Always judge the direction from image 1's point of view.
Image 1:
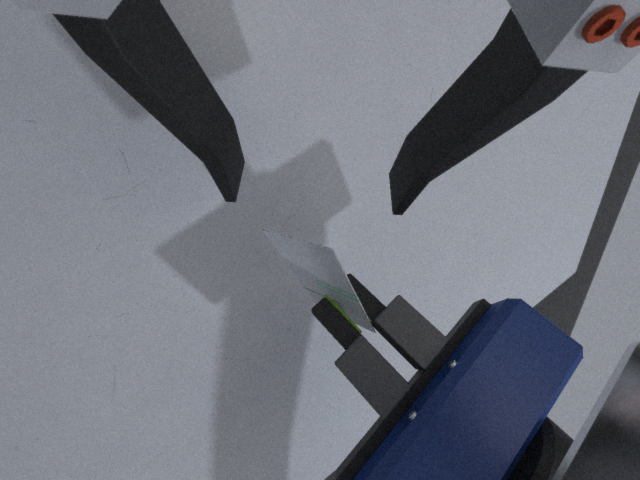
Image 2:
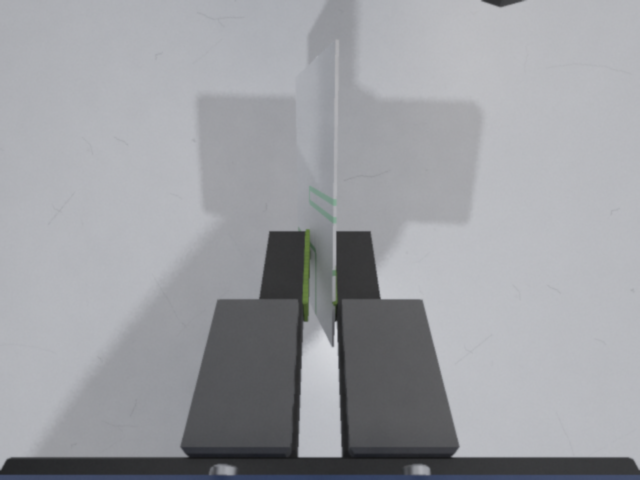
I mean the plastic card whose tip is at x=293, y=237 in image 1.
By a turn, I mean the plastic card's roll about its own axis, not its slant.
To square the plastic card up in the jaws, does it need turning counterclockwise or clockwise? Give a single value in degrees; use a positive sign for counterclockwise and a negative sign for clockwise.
-14
